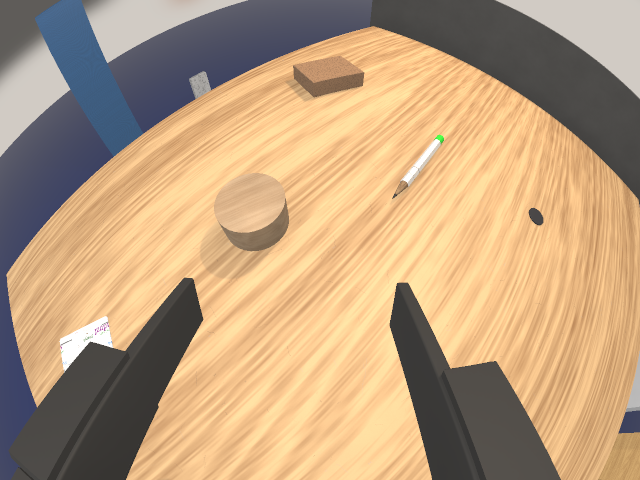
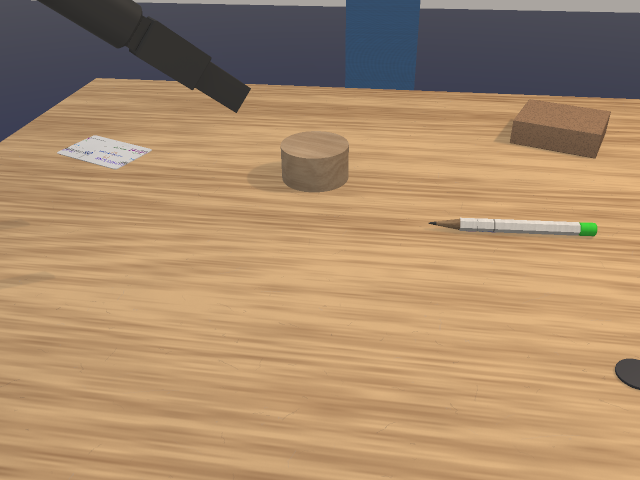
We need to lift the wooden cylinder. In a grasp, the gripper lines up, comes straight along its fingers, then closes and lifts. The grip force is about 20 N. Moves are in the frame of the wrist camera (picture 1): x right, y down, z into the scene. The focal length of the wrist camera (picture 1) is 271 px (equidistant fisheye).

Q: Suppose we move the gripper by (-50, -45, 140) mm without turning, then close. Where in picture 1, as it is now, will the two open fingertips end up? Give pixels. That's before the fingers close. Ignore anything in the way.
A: (214, 215) and (291, 214)

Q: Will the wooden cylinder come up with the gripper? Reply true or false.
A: true
